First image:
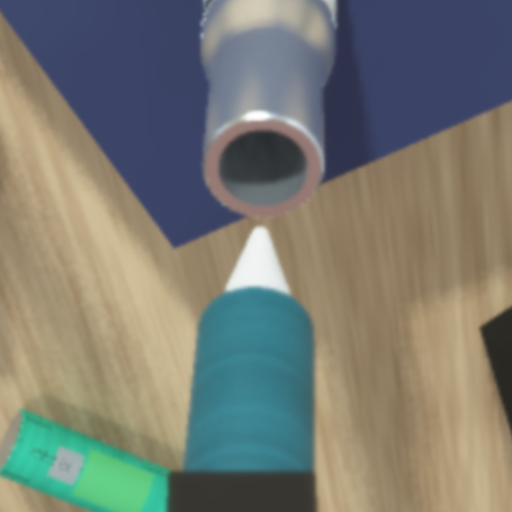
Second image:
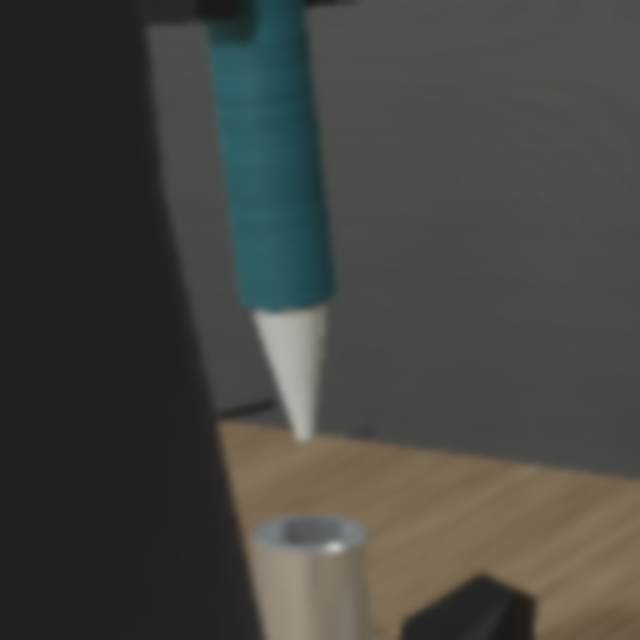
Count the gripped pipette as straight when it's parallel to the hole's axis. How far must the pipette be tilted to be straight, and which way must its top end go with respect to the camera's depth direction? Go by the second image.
4 degrees, top end away from the camera

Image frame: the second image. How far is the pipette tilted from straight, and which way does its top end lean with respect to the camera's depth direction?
4 degrees, top end toward the camera

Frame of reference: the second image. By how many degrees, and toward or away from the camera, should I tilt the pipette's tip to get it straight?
4 degrees, toward the camera.

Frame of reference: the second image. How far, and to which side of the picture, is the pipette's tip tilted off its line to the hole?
4° to the right

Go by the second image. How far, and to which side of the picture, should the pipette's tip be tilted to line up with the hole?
4° to the left

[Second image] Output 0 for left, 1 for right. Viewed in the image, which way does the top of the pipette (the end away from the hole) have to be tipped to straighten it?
1
